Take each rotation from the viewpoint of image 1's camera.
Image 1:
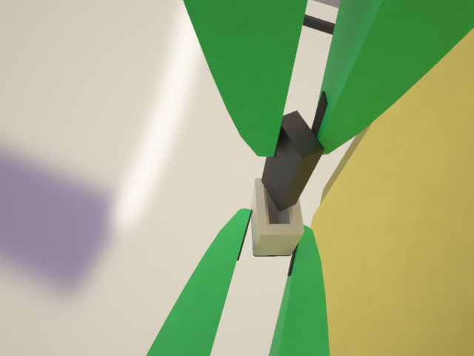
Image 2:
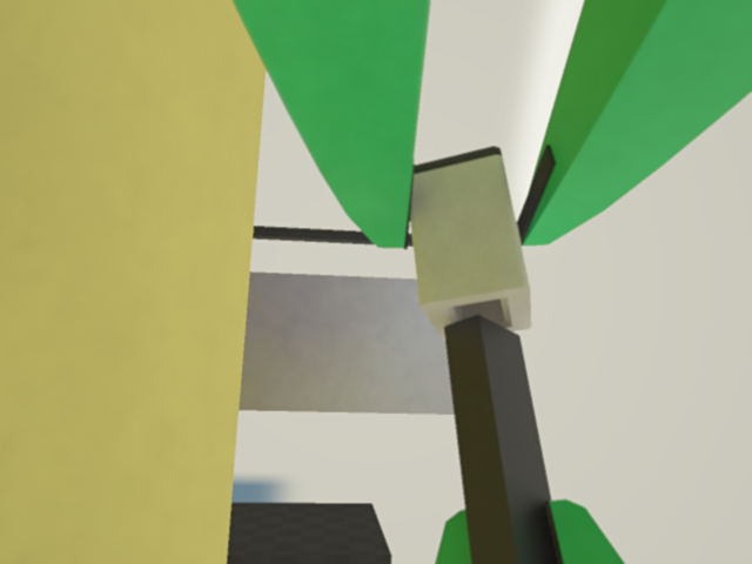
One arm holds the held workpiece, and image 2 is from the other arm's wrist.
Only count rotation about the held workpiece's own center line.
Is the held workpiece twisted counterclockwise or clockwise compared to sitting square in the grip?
Counterclockwise

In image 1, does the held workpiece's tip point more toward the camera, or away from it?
Away

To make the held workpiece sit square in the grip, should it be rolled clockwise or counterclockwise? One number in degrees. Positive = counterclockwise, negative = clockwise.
-24.7
